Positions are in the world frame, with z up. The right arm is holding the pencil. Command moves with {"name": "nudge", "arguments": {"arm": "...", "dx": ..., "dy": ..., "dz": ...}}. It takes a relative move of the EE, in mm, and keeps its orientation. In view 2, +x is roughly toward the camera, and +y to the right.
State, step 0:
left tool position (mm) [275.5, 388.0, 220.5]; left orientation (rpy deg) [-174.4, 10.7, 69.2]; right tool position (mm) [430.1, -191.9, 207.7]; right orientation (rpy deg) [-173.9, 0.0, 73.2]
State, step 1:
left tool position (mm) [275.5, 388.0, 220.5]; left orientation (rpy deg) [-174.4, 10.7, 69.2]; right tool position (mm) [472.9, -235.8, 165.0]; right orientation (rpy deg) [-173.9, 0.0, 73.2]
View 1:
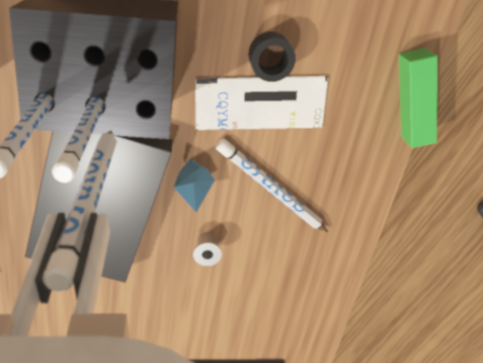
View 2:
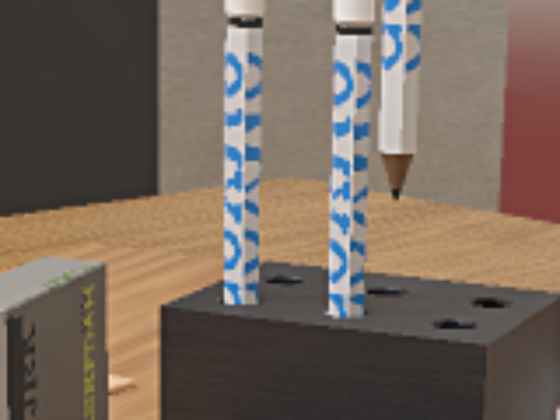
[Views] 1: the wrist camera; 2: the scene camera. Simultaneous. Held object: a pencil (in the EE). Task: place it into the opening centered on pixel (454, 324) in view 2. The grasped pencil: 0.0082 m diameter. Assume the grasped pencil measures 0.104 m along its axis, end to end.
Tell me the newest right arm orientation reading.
[-173.9, 0.0, 73.2]
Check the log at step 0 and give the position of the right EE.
[430.1, -191.9, 207.7]
